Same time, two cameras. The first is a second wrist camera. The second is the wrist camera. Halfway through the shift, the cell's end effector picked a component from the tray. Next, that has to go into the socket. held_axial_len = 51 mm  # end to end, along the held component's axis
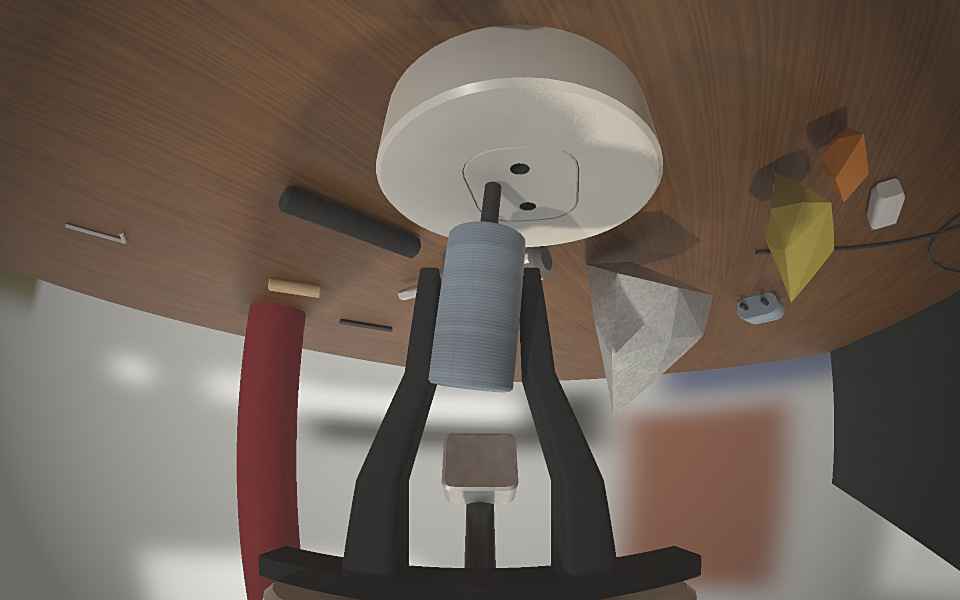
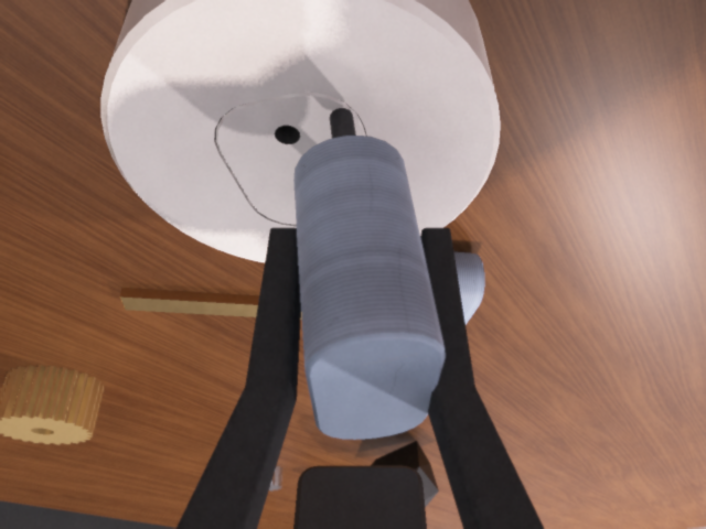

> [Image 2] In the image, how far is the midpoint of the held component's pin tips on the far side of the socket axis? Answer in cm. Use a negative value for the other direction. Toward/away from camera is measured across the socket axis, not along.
-0.61
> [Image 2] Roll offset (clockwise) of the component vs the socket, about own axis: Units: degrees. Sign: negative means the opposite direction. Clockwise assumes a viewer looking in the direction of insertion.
+12.5
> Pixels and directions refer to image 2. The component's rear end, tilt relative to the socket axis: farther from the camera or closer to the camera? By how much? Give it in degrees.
Closer, 1.4°
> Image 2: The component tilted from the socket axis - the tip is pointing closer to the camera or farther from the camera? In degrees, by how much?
Farther, 1.4°
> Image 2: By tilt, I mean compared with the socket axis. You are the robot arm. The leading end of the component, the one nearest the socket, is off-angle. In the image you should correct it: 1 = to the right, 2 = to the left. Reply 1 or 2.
1
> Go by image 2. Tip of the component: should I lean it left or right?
Right.
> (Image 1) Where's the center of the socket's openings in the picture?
(524, 189)
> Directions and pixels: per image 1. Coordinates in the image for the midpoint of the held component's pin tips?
(492, 202)
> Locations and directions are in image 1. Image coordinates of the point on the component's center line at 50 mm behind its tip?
(471, 384)
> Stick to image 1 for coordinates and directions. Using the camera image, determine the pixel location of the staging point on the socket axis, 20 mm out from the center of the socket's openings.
(526, 256)
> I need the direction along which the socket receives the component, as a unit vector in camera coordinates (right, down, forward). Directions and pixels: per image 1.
[0.02, -0.96, 0.27]
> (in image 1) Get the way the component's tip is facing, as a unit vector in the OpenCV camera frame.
[0.11, -0.96, 0.25]
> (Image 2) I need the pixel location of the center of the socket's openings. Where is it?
(302, 168)
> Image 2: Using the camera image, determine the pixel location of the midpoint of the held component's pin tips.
(342, 153)
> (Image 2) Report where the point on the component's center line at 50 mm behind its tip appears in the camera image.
(373, 392)
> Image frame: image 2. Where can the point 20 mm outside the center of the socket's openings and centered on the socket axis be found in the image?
(298, 247)
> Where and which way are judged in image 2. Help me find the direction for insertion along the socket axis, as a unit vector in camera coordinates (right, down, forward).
[-0.02, -0.84, 0.54]
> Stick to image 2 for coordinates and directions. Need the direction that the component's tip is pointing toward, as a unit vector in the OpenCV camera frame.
[-0.11, -0.83, 0.55]
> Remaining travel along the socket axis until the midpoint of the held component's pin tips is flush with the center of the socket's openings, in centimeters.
0.15 cm
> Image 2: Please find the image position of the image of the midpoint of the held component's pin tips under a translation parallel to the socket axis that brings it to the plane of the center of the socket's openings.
(342, 148)
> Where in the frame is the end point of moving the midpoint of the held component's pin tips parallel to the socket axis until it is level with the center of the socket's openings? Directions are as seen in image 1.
(492, 198)
